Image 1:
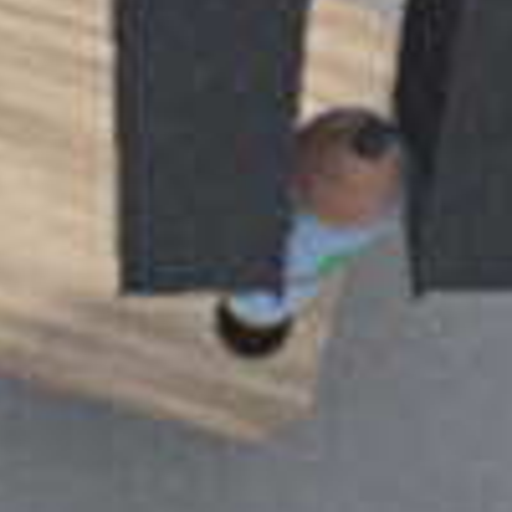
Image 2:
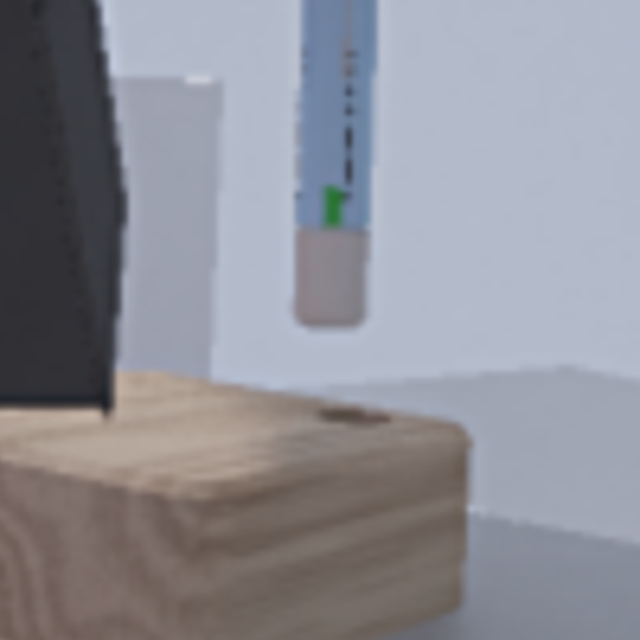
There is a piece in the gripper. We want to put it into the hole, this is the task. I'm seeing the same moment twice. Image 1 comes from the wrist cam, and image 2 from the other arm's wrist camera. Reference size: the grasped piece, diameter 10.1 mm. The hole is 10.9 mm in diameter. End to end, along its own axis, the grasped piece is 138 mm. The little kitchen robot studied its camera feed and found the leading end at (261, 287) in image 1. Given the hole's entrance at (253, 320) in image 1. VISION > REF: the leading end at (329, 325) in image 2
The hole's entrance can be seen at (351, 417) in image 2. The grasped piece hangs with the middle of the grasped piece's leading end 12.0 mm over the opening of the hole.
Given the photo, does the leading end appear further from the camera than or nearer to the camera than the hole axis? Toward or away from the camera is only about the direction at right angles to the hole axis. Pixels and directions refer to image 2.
Further
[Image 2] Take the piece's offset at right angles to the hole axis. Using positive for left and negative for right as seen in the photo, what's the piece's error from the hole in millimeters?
+3.5 mm
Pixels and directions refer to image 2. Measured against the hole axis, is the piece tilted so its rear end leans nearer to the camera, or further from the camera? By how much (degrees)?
0.2° nearer
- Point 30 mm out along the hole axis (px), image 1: (269, 308)
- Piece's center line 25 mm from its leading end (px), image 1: (273, 271)
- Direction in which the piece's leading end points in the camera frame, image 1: [-0.01, 0.14, 0.99]
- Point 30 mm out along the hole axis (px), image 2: (362, 193)
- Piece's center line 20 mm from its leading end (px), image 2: (334, 176)
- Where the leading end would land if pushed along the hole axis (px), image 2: (325, 413)
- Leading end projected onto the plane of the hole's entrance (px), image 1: (256, 292)
